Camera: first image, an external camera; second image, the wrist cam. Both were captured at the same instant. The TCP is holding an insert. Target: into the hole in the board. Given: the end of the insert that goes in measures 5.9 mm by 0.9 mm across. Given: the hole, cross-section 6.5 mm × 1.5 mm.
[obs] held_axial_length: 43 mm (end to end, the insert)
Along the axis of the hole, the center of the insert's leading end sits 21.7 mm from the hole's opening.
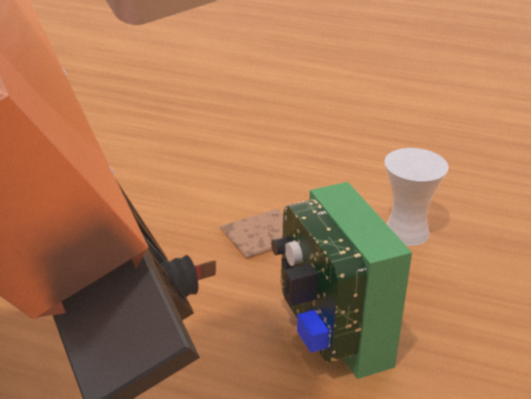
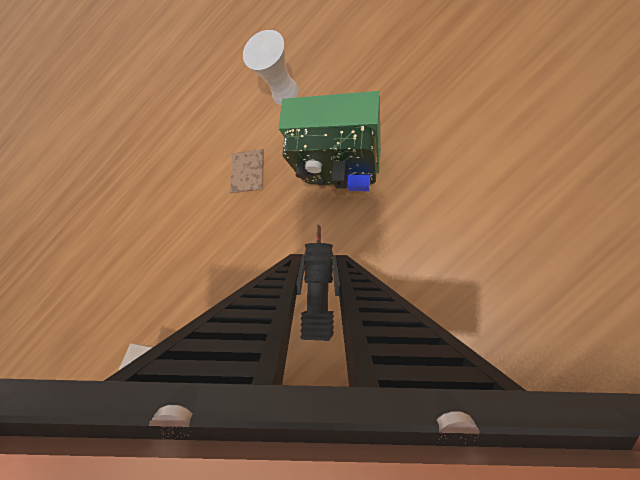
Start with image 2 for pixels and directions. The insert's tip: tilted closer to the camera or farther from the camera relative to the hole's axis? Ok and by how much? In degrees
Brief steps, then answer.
If it were straight, the insert would be seen about 79° from end-on
It's seen about 77° from end-on
Its rear end leans 79 - 77 = 2° closer to the camera, so its tip points farther from the camera
Answer: 2° farther

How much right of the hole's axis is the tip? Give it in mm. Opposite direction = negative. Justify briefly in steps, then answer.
Tip at (319, 225), hole at (339, 184)
Gap along the axis ≈ 21.7 mm
Pushed straight in, it lands at (324, 175)
Its miss has a component of 16.3 px left
Scale that way ≈ 2.3 px/mm
Offset = 16.3 / 2.3 = 7.1 mm
Answer: -7.1

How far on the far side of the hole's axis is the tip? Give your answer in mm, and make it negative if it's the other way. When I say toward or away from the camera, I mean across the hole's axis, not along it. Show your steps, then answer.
Image 2: tip at (319, 225), hole at (339, 184)
Image 1: tip at (215, 267), hole at (287, 288)
Let g be the gap along the axis, d the offset away from image 2's camera, and s the offset to the right in image 2
s ≈ -7.1 mm
In image 2 it looks 17.0 mm out along the axis: 0.94 g + 0.35 d + 0.01 s = 17.0
In image 1 it looks -11.2 mm across the axis (down is positive): 0.56 d + 0.83 s = -11.2
Solving: g = 21.7 mm, d = -9.5 mm
Answer: -9.5

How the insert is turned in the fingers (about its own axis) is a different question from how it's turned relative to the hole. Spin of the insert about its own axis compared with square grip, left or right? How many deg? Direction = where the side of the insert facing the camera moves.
11° left

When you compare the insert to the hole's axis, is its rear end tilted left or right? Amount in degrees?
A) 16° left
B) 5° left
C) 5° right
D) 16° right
C

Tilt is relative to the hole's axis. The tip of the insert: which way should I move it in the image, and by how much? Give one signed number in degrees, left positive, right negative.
-5°

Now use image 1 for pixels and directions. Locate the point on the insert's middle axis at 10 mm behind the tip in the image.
(184, 276)

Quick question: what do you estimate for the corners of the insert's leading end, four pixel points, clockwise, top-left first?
(215, 259), (216, 261), (215, 275), (214, 273)

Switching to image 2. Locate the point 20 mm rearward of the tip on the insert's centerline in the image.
(318, 275)

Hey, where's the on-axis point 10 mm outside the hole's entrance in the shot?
(337, 205)

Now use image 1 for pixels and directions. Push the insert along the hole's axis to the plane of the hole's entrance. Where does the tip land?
(282, 251)

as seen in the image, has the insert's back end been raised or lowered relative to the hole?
it's been lowered.
